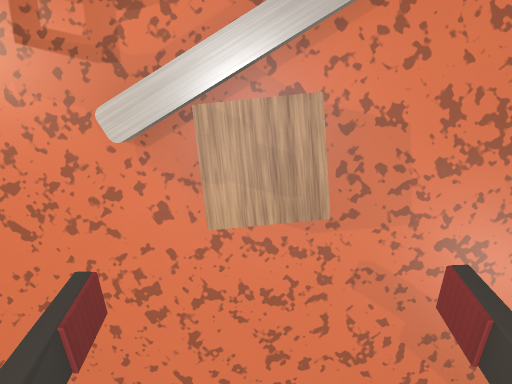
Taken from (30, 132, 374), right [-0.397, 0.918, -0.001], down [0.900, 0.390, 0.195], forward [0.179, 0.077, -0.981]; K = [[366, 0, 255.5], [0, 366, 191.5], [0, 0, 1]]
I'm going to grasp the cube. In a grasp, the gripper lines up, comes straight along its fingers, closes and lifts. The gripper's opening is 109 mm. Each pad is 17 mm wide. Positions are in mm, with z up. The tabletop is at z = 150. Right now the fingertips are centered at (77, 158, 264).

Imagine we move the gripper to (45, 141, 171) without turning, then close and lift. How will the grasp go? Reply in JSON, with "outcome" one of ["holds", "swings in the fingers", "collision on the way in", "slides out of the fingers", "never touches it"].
{"outcome": "holds"}

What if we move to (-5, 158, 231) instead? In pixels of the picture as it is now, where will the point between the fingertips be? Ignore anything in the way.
(356, 61)

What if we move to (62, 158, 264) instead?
(290, 249)

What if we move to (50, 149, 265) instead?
(280, 204)

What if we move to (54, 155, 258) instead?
(291, 216)

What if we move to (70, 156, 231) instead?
(270, 234)
